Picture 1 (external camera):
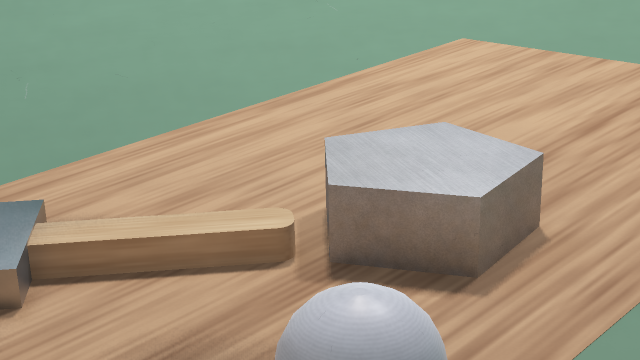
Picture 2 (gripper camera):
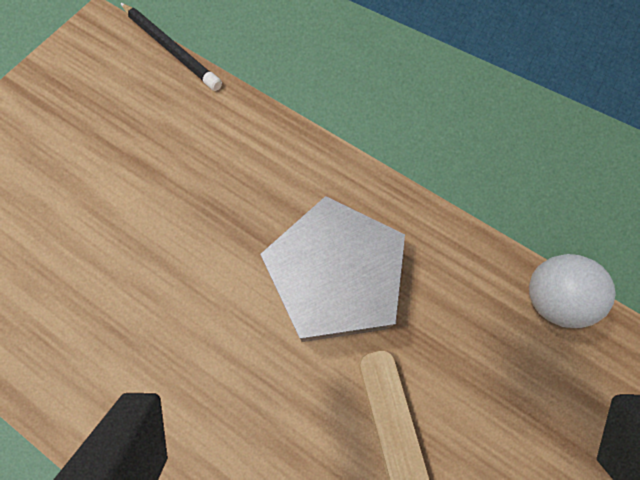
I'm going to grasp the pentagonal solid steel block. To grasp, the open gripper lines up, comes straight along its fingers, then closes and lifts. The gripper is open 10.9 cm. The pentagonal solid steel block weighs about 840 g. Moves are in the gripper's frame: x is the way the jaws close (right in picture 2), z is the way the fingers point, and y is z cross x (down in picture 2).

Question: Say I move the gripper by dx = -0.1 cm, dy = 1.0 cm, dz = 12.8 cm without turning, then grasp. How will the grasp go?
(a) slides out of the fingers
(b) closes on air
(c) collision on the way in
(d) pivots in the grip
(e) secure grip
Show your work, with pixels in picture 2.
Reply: Open fingertips: [246, 275] and [441, 276]
Their height above the table: 1.2 cm
Way in: clear.
The fingers overlap it by 2.6 cm from their tips.
Width at the pads: 7.4 cm
Once gripped, the pads press on it about 20° from head-on.
Weight: about 840 g
Center of mass: [335, 273]
The pads can hold that.
Answer: e

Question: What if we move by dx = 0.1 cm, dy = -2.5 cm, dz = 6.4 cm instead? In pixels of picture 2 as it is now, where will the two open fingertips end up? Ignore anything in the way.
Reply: [221, 252] and [505, 254]
